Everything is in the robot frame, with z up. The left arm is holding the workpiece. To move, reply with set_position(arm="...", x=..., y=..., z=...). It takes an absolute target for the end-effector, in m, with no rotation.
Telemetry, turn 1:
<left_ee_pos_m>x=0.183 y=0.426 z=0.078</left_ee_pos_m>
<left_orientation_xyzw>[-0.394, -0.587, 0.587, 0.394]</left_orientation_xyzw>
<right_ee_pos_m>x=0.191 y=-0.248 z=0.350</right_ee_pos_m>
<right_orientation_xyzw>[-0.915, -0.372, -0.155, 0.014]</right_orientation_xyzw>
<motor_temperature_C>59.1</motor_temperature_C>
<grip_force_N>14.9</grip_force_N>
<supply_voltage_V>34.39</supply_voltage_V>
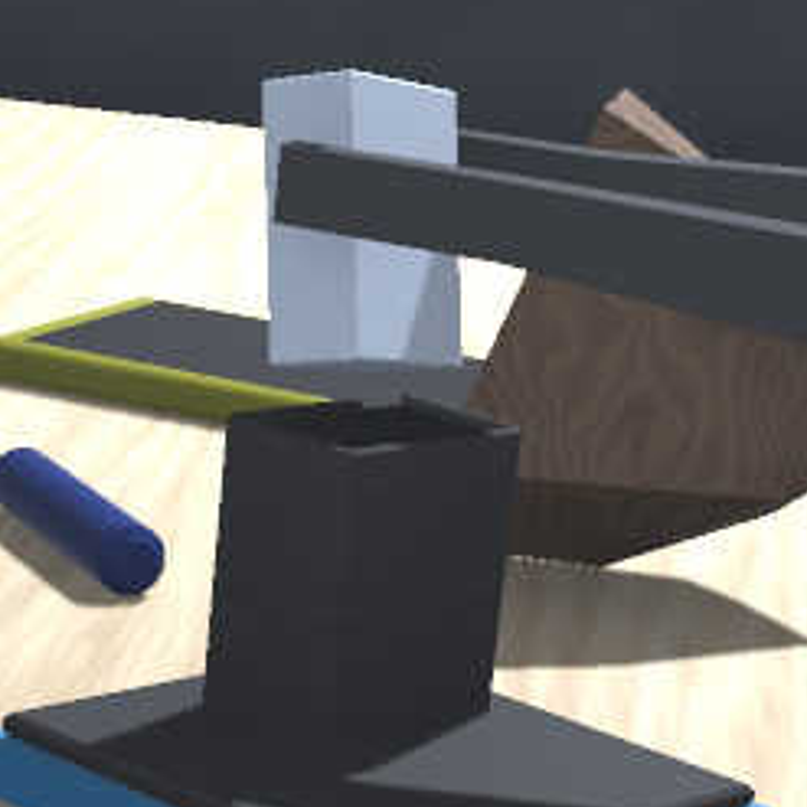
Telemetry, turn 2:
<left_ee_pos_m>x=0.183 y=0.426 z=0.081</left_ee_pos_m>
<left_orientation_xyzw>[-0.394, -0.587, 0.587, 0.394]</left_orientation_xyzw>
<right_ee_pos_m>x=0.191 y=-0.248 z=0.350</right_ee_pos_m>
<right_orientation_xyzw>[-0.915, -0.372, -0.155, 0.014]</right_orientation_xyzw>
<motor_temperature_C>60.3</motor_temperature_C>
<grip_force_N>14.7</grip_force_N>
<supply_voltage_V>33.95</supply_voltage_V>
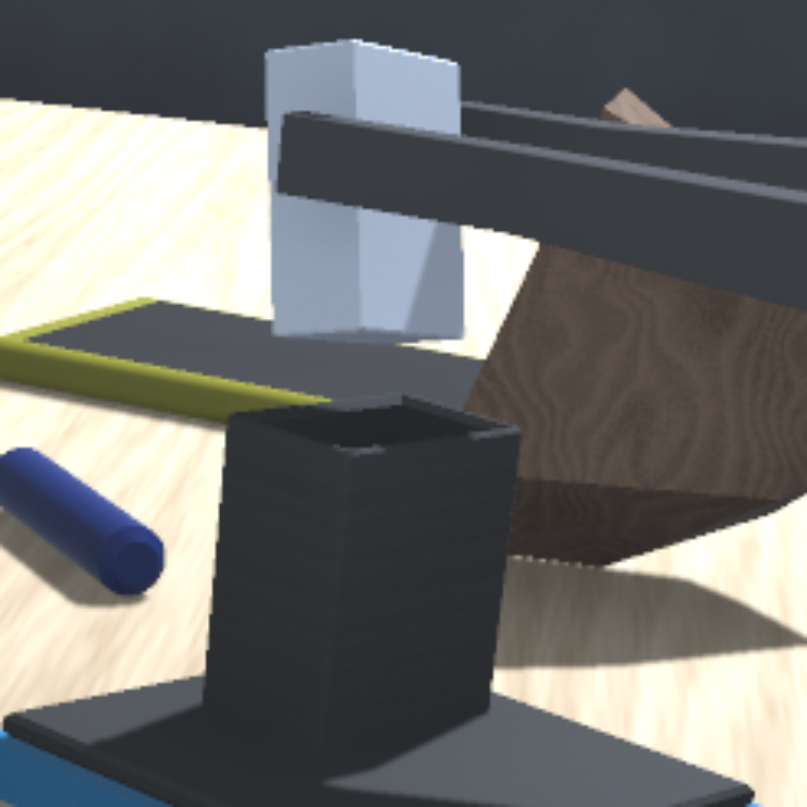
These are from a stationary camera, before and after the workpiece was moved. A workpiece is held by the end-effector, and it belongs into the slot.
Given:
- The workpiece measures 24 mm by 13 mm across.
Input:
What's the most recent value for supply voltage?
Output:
33.95 V
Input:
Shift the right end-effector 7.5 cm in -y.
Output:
set_position(arm="right", x=0.191, y=-0.323, z=0.350)
